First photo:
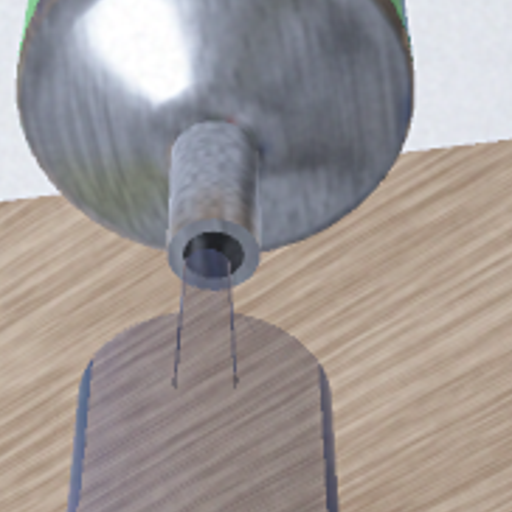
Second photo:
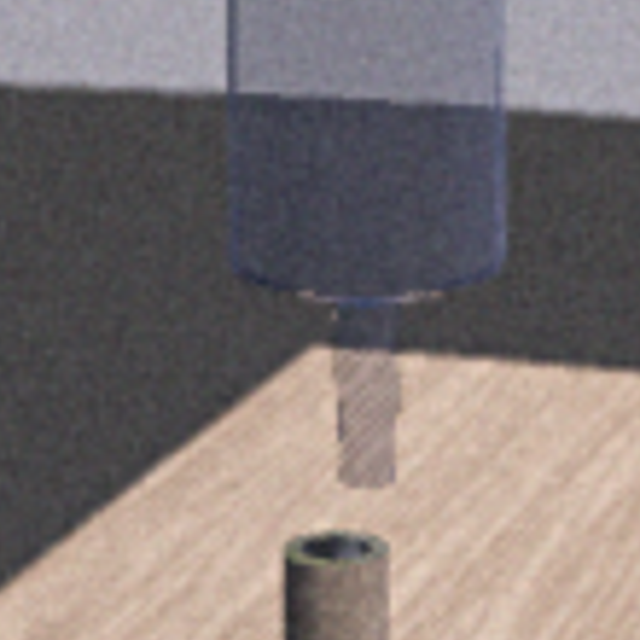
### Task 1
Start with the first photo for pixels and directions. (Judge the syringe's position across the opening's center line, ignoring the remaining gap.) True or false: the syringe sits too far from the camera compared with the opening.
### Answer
False
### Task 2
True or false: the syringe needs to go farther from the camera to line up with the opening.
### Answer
True
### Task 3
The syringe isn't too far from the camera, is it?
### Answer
No, it isn't.
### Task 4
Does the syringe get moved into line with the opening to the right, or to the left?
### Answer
right
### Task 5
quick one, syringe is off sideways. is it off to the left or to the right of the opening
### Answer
to the left
